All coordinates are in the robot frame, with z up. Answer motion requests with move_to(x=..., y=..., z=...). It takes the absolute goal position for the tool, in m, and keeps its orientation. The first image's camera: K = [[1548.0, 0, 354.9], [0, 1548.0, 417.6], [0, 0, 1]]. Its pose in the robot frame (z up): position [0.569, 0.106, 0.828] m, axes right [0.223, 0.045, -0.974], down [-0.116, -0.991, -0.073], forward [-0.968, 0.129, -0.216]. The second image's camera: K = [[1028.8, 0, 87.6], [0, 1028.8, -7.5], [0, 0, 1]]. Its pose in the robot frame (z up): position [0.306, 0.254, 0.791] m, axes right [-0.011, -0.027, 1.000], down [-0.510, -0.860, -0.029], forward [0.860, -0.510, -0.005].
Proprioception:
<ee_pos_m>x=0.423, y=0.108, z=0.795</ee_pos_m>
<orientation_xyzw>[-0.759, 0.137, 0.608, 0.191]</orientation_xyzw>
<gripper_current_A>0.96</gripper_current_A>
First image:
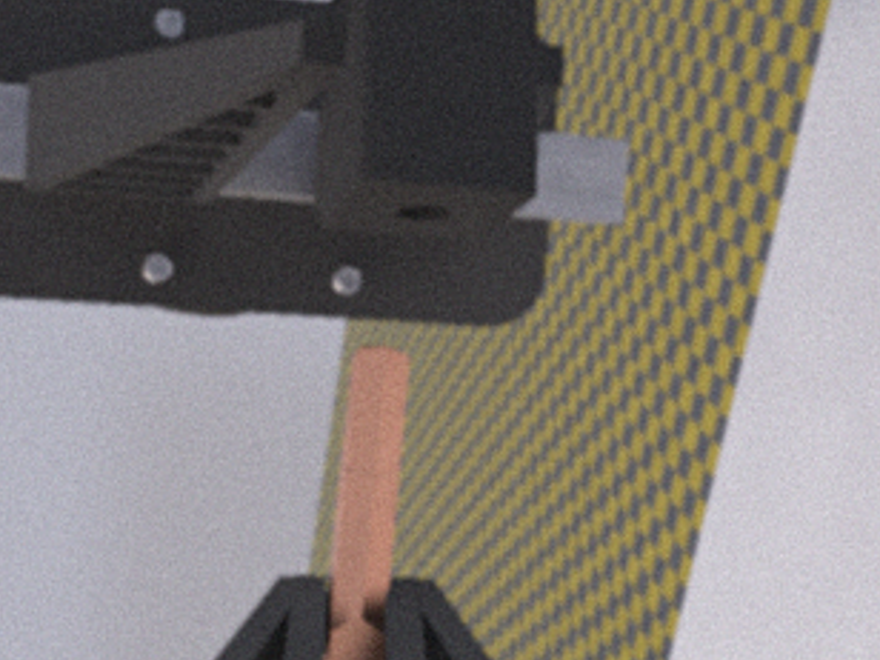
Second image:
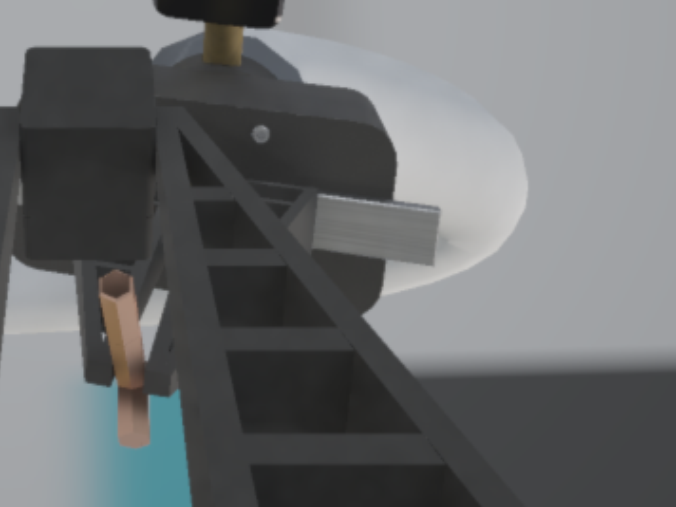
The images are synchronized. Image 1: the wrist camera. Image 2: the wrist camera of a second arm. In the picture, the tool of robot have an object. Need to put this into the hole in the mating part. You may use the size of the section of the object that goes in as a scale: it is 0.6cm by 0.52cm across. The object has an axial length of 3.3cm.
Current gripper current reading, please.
0.96 A
